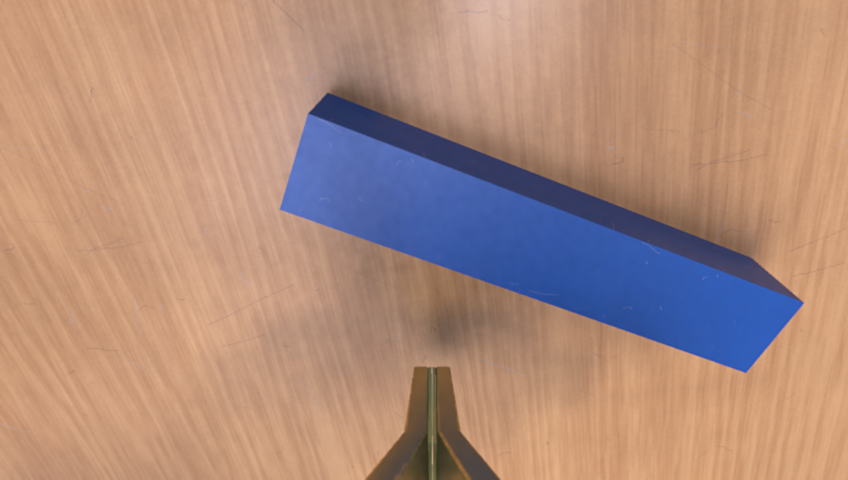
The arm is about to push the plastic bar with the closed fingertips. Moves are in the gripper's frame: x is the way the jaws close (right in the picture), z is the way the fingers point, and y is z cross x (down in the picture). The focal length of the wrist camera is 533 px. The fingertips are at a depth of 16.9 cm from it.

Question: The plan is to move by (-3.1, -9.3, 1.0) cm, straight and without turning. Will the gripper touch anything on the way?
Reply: Yes
